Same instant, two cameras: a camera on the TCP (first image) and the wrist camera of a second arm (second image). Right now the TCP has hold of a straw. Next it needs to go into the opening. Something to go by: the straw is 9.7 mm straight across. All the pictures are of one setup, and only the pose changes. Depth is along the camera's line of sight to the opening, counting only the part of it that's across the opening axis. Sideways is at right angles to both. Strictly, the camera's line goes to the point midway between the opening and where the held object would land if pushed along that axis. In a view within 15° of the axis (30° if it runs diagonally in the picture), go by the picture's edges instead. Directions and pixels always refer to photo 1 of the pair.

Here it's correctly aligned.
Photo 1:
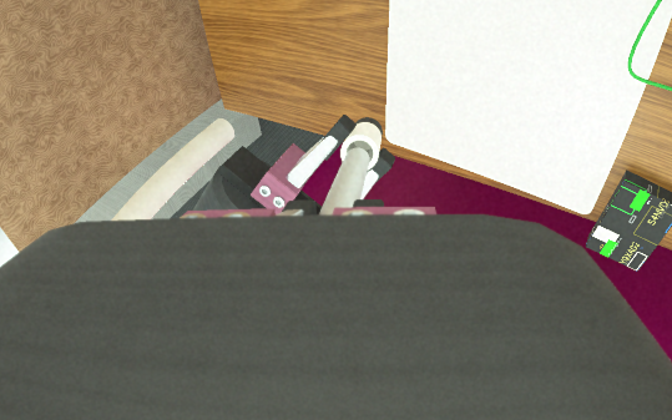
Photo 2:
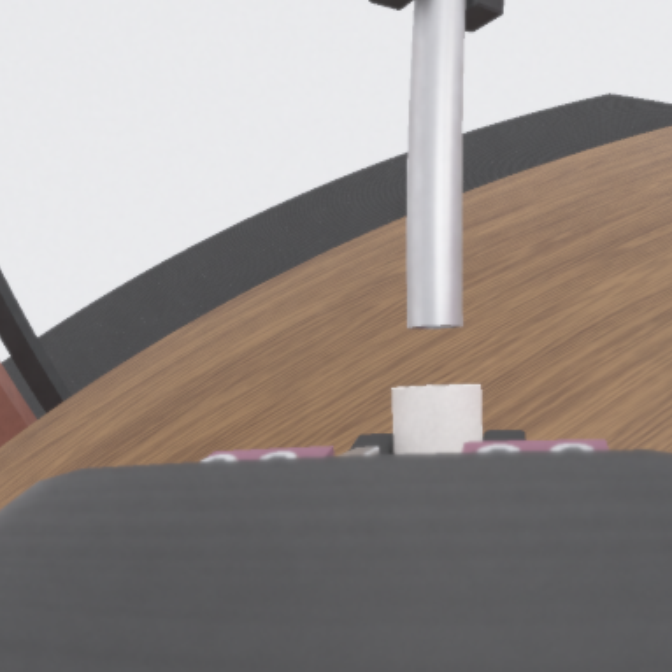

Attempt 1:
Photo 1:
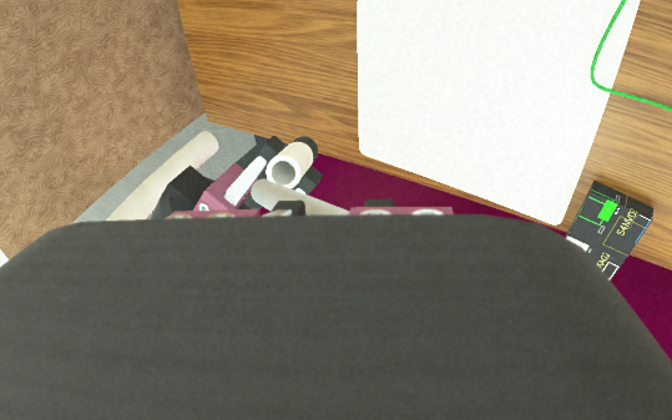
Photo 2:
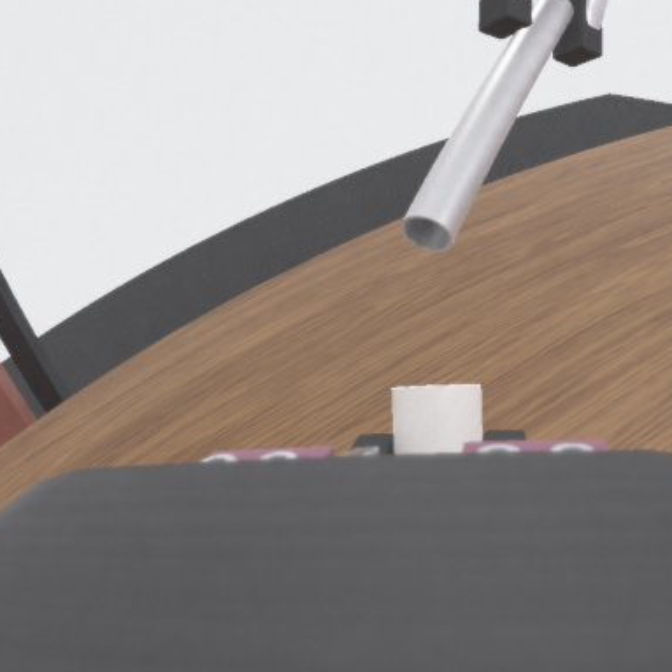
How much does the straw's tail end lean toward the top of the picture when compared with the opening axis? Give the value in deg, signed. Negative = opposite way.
6
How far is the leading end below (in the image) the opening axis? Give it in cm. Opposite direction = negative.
0.00
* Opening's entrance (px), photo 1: [283, 173]

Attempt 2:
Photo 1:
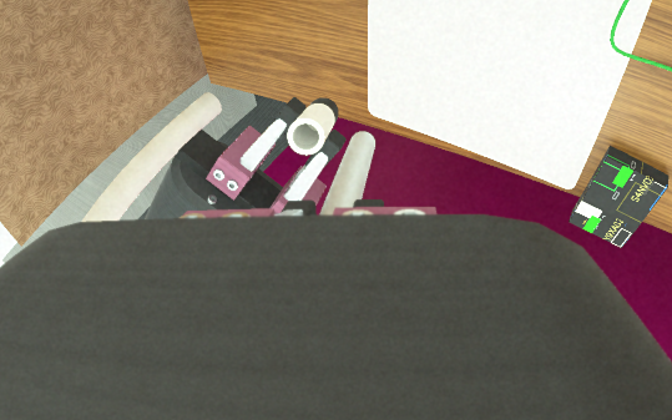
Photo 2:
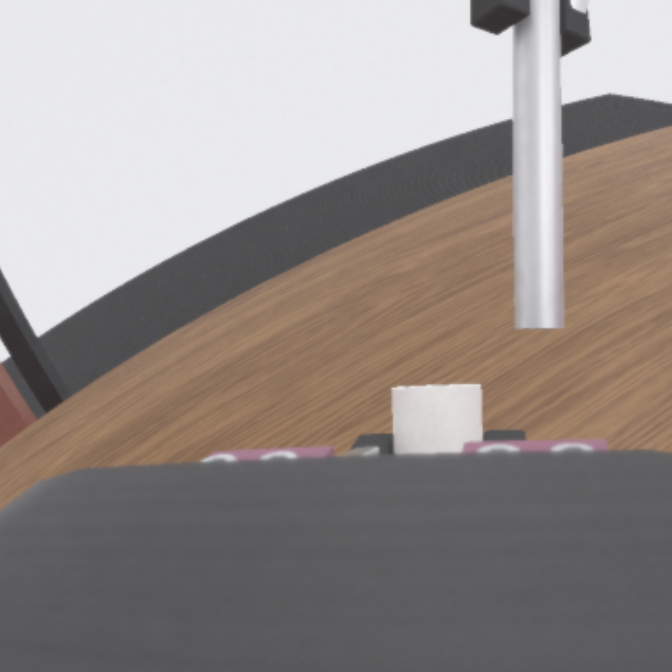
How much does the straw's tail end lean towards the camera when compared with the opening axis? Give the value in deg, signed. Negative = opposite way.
-3
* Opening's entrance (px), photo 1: [305, 136]

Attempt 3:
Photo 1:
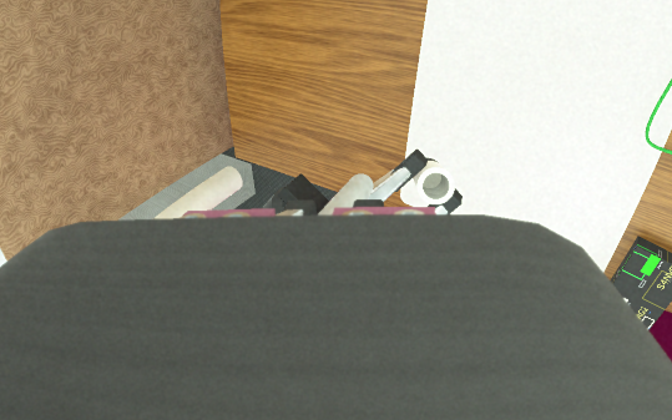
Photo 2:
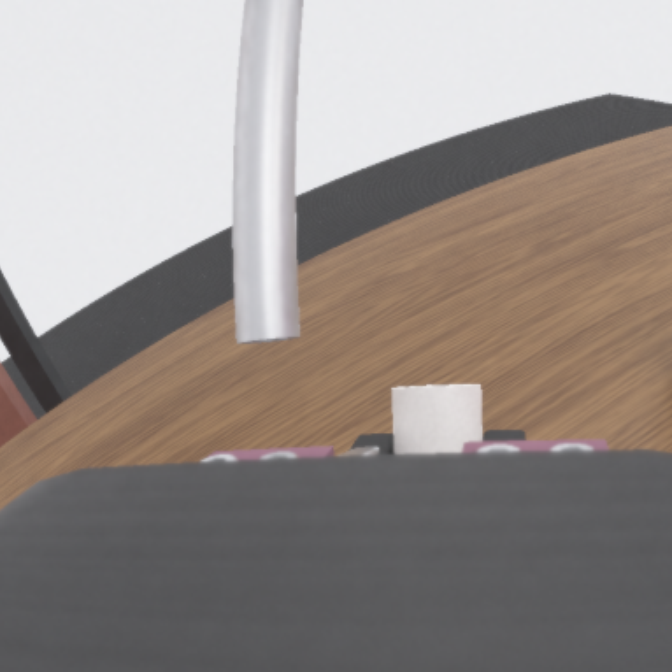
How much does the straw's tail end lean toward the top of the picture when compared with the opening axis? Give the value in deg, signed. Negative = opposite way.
0
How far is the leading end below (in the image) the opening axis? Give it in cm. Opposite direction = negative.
-0.19
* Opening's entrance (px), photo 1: [436, 186]

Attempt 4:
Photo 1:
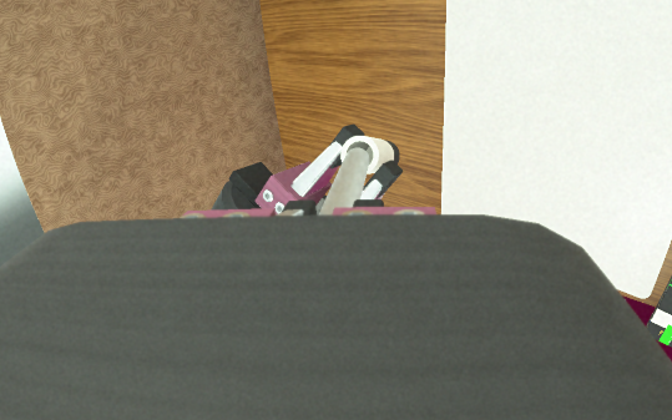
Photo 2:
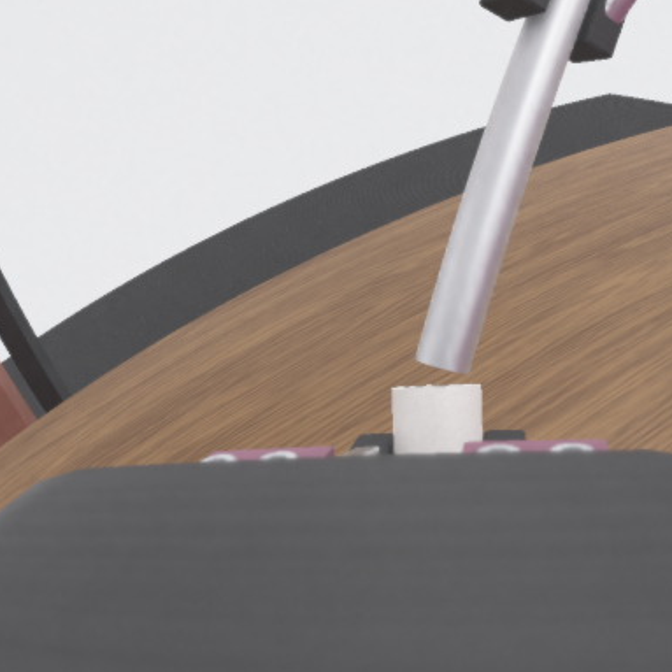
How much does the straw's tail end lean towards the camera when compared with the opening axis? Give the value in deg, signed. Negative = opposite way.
11
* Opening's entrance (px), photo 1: [359, 155]

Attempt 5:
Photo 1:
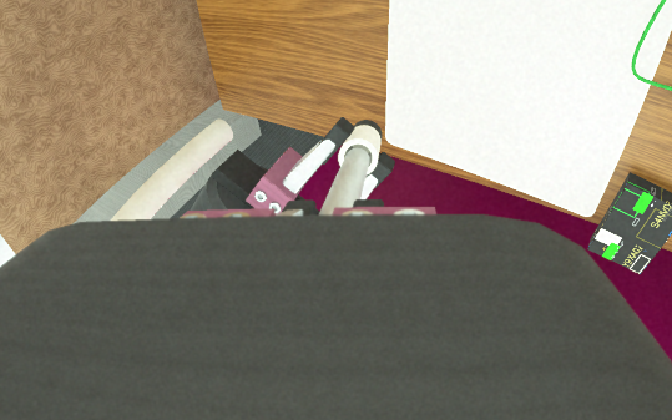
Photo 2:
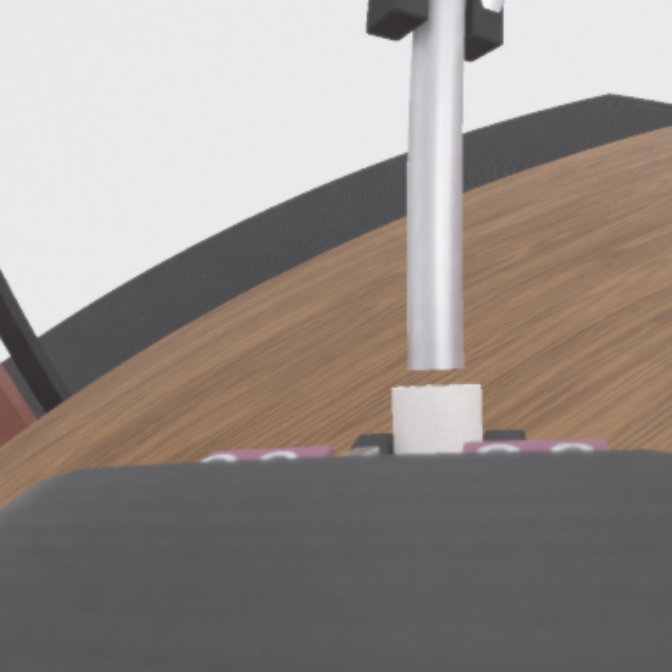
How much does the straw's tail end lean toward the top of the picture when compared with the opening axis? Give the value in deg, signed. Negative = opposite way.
0
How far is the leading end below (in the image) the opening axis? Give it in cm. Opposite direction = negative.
0.01
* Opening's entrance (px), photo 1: [358, 157]
